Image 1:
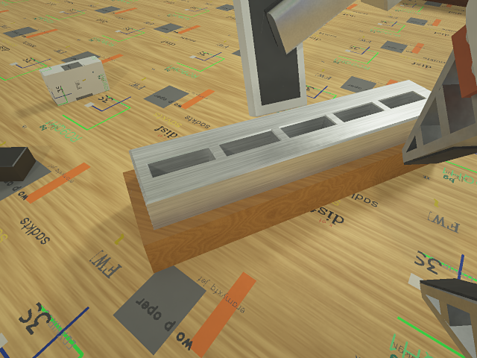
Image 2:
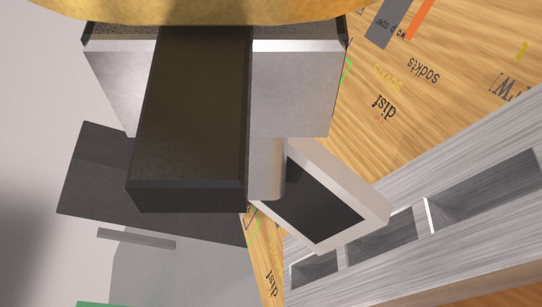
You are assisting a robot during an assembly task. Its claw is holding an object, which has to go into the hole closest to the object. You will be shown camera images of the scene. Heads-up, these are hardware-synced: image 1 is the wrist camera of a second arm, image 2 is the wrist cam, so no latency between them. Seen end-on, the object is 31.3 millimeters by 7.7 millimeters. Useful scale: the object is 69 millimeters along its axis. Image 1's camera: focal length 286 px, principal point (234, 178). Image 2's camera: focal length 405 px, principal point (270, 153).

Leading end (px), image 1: (278, 110)
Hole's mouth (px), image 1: (250, 141)
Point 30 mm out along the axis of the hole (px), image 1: (253, 94)
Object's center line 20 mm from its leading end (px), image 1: (274, 71)
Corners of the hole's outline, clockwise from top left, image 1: (218, 143), (271, 129), (280, 140), (227, 155)
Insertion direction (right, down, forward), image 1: [-0.02, 0.71, 0.70]
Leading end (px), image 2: (354, 233)
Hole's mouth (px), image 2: (376, 238)
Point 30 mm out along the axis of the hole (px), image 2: (306, 222)
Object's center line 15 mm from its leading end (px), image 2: (317, 203)
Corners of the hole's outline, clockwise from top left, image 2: (344, 238), (410, 205), (416, 238), (347, 266)
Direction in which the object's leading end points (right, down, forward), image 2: [0.77, 0.62, 0.14]
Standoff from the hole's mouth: 21.1 mm
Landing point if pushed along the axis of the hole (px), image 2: (405, 244)
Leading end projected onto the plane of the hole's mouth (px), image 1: (273, 142)
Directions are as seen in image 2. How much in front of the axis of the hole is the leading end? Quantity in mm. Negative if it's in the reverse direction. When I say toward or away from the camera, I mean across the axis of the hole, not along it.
+13.8
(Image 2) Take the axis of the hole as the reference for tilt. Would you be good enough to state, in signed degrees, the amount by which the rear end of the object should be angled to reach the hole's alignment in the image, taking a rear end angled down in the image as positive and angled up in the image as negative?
+24°
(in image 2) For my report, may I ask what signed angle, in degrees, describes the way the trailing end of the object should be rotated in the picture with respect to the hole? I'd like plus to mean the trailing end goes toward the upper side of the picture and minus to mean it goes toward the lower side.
-24°
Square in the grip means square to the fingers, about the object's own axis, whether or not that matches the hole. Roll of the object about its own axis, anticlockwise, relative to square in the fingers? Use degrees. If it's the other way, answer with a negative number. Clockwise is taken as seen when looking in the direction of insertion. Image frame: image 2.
0
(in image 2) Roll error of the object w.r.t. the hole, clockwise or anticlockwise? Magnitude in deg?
0°
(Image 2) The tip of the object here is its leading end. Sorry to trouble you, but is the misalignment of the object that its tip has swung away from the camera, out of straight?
No
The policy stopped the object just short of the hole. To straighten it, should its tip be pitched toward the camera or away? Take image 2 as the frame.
Its tip should be pitched away from the camera.
